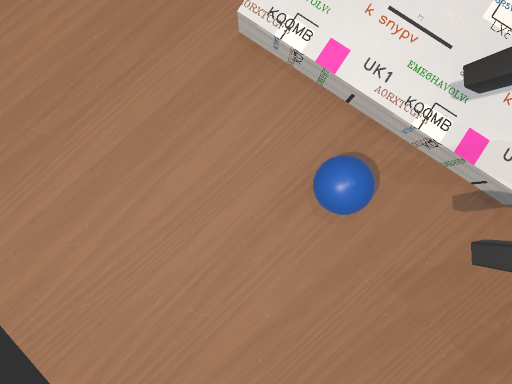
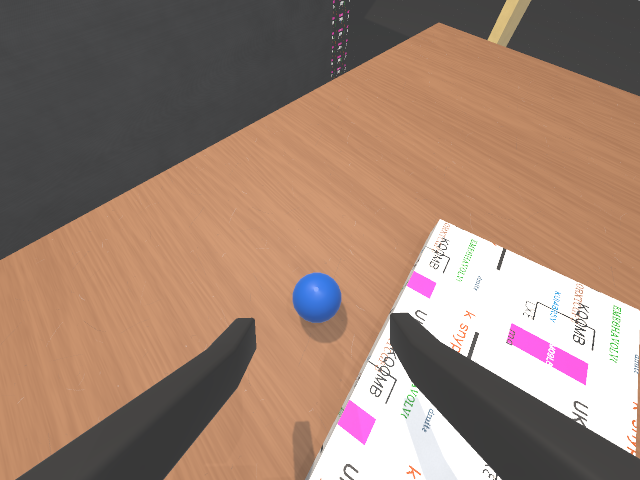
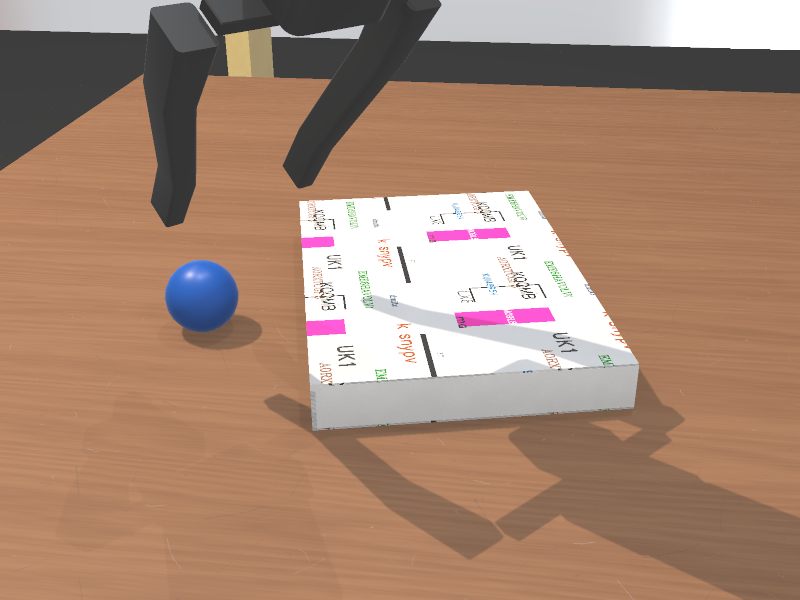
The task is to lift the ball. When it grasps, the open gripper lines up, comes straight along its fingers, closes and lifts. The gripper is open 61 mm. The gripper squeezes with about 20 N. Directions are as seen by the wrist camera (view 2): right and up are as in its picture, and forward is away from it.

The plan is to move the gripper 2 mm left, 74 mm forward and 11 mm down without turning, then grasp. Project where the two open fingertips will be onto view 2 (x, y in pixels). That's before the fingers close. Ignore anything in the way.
(278, 311) and (360, 308)

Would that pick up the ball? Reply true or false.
true

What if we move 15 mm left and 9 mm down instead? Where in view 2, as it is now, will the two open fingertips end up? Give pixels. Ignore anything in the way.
(221, 352) and (355, 348)

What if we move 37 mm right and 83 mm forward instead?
(330, 294) and (407, 291)

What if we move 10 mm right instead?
(277, 334) and (411, 329)

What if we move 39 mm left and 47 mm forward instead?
(214, 306) and (308, 303)

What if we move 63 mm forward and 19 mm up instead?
(278, 274) and (365, 271)

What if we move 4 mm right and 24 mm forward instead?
(274, 317) and (385, 313)

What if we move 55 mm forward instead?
(276, 303) and (367, 300)

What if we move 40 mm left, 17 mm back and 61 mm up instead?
(141, 191) and (299, 186)
